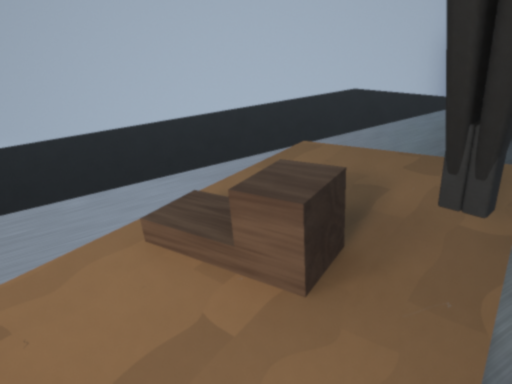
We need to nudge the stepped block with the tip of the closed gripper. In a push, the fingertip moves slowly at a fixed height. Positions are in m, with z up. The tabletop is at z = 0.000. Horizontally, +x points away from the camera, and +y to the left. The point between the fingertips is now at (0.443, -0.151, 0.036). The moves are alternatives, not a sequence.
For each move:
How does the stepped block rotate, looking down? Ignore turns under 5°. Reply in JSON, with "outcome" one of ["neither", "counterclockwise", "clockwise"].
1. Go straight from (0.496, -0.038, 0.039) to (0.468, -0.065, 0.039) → {"outcome": "neither"}
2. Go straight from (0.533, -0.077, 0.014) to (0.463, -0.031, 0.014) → {"outcome": "counterclockwise"}
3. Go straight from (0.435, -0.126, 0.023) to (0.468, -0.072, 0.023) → {"outcome": "neither"}
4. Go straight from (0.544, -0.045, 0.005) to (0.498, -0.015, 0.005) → {"outcome": "counterclockwise"}
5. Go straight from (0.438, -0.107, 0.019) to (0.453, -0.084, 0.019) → {"outcome": "neither"}
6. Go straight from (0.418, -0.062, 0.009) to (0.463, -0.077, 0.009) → {"outcome": "counterclockwise"}
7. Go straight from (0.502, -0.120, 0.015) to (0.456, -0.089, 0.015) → {"outcome": "clockwise"}
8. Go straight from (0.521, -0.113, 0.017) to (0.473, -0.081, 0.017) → {"outcome": "clockwise"}
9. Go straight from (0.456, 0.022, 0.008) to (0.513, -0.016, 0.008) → {"outcome": "clockwise"}
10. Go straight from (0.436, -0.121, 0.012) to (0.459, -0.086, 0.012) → {"outcome": "neither"}
